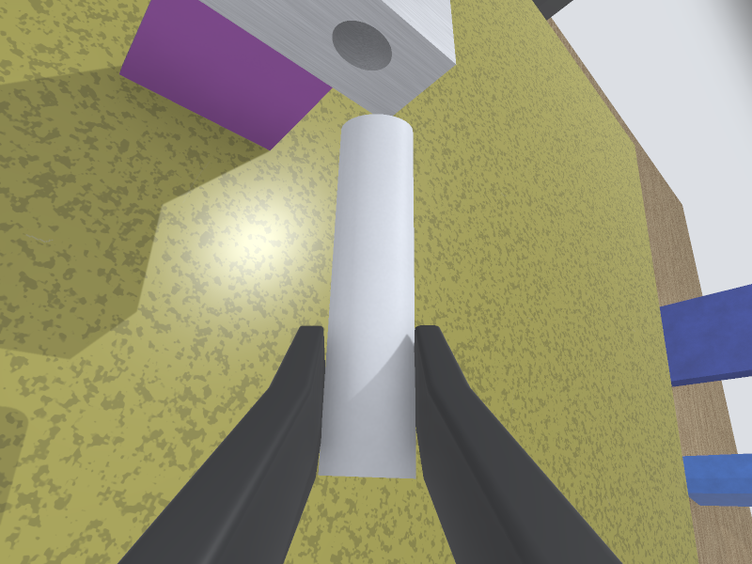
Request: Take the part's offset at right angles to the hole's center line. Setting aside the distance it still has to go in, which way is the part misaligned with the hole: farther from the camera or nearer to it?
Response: Farther
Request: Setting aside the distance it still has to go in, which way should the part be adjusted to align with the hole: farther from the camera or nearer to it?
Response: Nearer
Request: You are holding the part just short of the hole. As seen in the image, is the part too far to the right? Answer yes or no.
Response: Yes
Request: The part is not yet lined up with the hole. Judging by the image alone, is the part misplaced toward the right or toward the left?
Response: Toward the right
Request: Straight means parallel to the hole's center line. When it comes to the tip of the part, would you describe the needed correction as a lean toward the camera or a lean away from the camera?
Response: Away
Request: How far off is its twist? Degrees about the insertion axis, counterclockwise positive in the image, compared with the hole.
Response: +40.8
